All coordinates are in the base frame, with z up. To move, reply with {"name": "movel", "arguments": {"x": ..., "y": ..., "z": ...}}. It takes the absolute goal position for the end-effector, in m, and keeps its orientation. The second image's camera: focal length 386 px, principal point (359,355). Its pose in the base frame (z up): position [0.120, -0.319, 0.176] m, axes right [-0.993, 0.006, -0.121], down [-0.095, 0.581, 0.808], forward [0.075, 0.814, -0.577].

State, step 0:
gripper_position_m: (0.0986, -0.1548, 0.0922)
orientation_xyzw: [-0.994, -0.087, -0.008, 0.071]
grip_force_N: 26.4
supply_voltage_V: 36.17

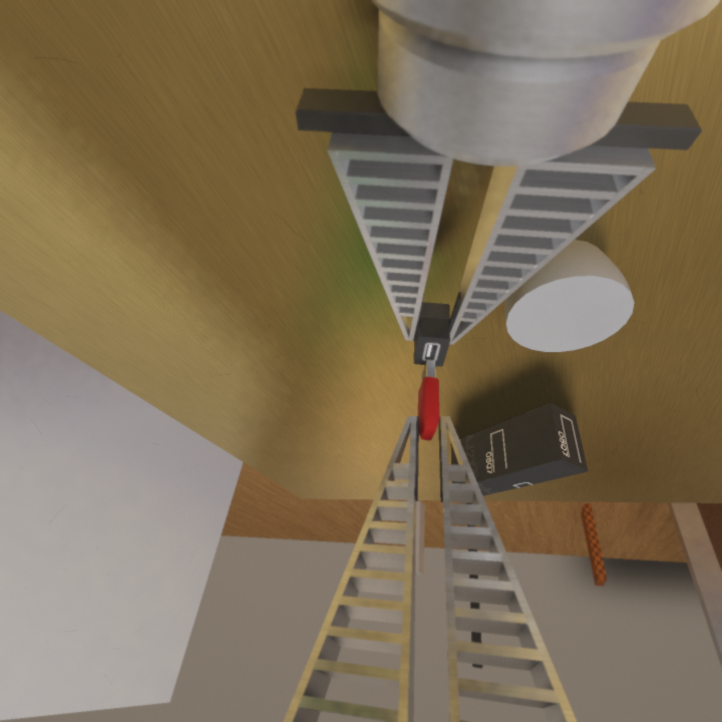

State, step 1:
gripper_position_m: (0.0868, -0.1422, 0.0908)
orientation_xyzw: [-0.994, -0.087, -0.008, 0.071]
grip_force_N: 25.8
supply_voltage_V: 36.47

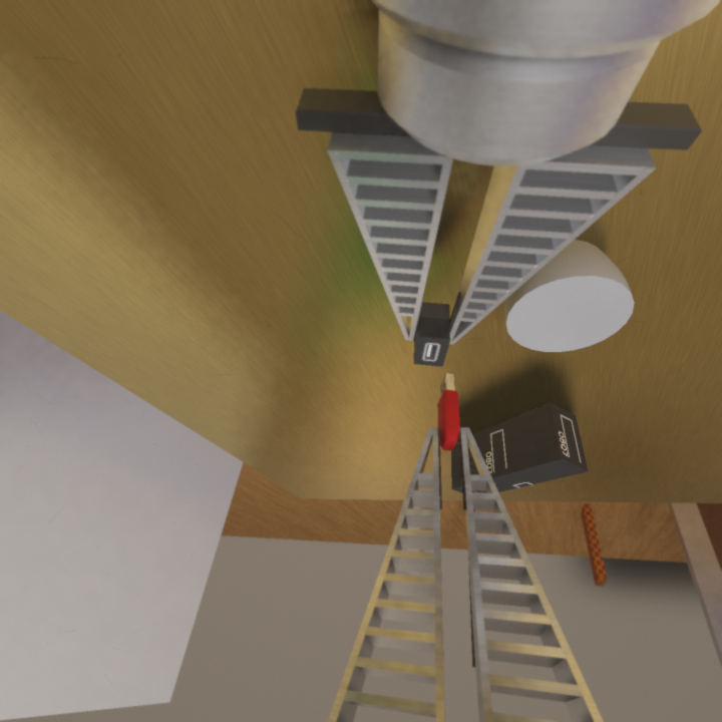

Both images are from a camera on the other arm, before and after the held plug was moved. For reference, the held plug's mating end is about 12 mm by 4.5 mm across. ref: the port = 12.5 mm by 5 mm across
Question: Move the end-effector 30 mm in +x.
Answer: {"name": "movel", "arguments": {"x": 0.1168, "y": -0.1422, "z": 0.0908}}
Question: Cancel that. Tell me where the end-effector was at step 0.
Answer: (0.0986, -0.1548, 0.0922)
